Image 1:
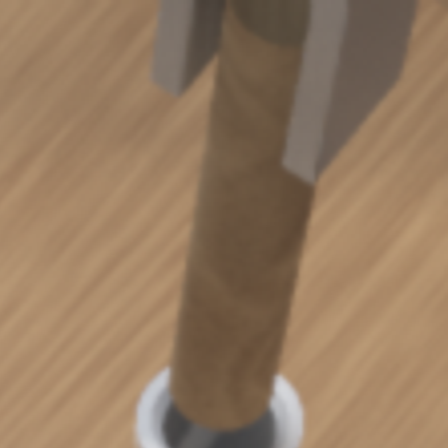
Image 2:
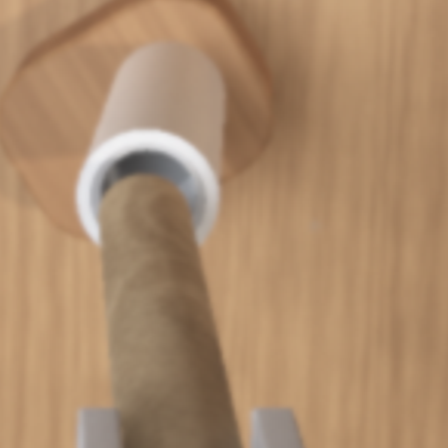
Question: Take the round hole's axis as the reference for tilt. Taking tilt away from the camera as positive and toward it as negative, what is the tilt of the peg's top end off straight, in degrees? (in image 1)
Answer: -8°
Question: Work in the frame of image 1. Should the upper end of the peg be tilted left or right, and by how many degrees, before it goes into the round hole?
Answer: Left, 4 degrees
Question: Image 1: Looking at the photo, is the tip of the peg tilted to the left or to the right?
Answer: To the left.
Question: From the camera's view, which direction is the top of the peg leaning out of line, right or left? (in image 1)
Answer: Right
